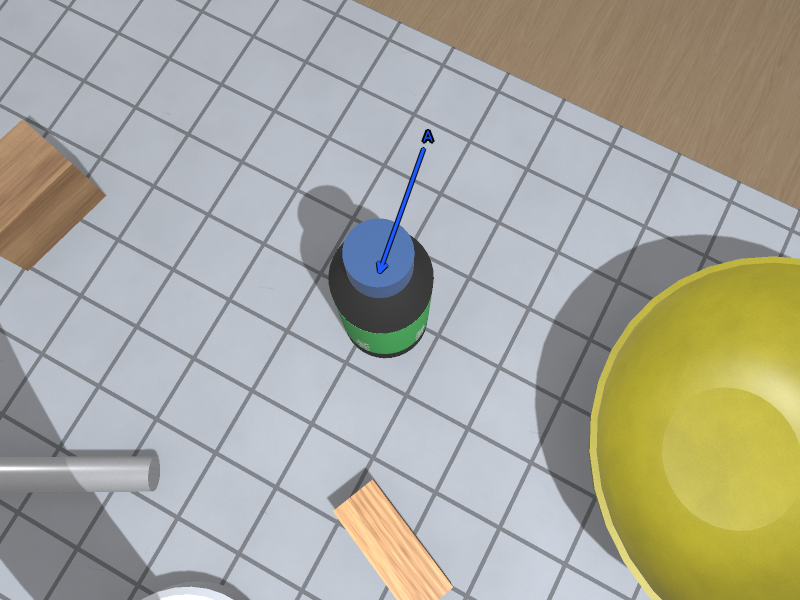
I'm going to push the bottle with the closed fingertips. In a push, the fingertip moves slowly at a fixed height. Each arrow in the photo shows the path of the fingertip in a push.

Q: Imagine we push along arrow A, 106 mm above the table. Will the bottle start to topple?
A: Yes.
